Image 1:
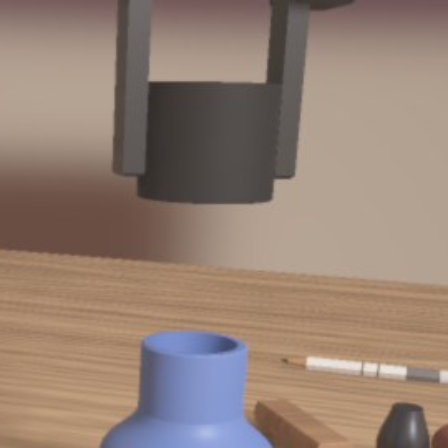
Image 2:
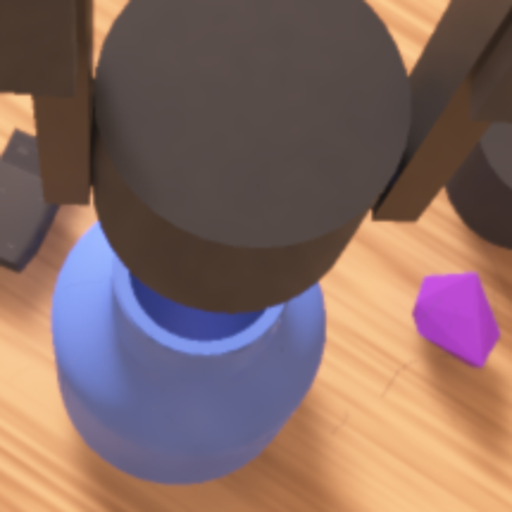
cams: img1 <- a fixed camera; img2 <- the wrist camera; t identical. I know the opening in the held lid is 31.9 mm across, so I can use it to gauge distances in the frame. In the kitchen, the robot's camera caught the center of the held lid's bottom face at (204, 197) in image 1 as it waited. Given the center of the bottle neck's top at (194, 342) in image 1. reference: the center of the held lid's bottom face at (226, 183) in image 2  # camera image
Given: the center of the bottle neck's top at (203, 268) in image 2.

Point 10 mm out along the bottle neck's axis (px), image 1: (196, 307)
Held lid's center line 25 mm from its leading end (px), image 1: (209, 100)
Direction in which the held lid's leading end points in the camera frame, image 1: [-0.02, 0.95, 0.30]
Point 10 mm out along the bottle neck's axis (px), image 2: (208, 250)
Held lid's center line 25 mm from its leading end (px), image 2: (249, 109)
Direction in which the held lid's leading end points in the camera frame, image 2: [-0.08, 0.25, 0.96]
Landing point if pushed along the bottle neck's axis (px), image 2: (203, 268)
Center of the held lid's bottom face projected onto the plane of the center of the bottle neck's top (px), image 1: (194, 342)
